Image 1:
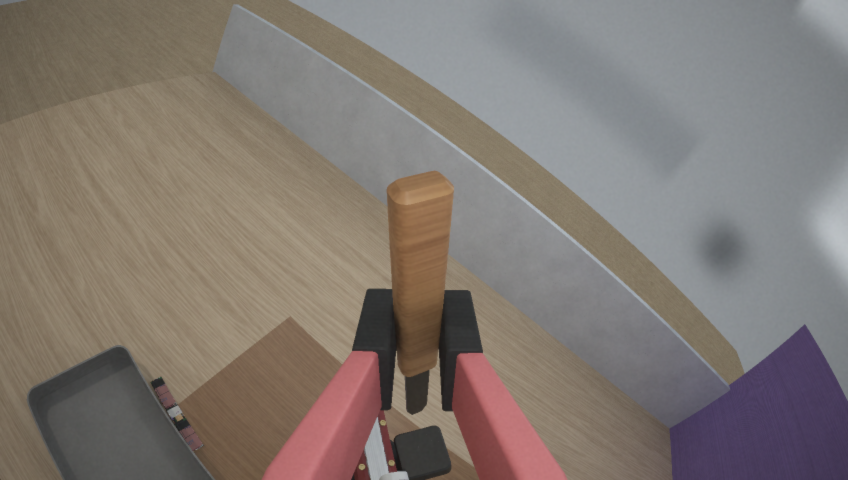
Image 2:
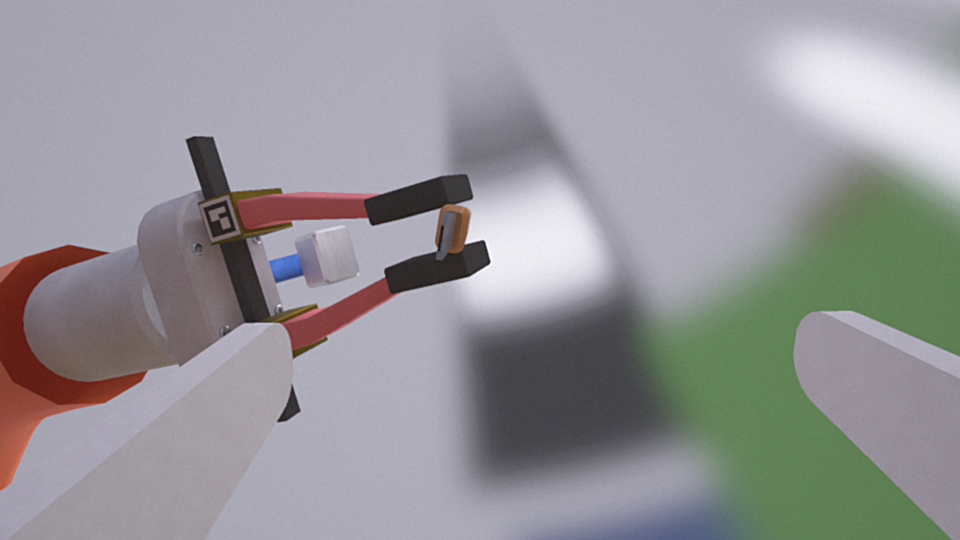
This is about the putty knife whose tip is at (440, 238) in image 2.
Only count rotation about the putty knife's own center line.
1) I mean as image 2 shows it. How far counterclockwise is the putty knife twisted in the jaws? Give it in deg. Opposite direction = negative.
-25
